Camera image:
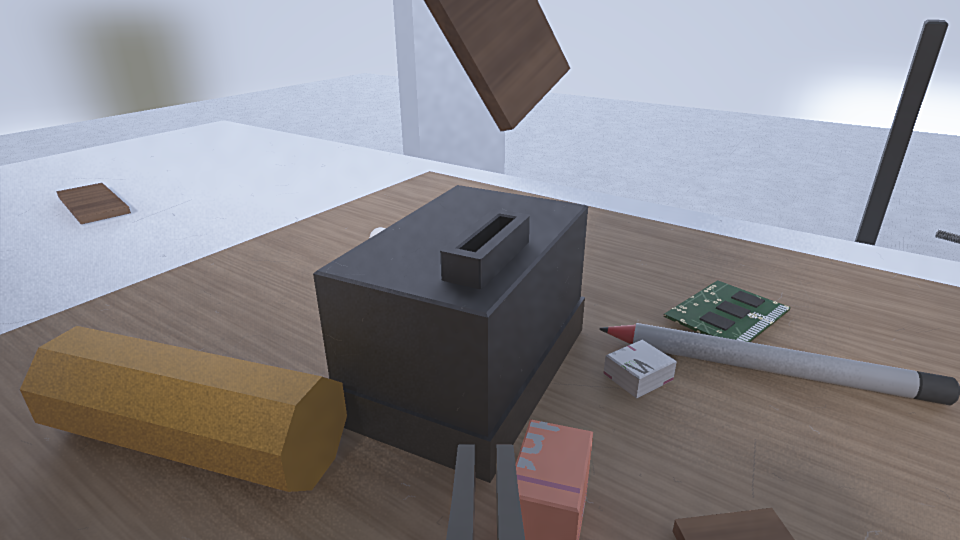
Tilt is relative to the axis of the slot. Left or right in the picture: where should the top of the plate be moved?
Right
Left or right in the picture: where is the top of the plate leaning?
Left
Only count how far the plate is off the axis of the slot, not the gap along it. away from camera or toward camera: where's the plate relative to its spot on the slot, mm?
toward camera, 4.4 mm
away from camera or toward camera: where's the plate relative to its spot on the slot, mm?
toward camera, 4.4 mm
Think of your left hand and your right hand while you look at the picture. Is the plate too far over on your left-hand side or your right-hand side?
It's too far over on the right-hand side.
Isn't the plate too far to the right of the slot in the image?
Yes
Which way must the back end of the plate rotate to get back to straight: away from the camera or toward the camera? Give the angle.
Away from the camera, 9°
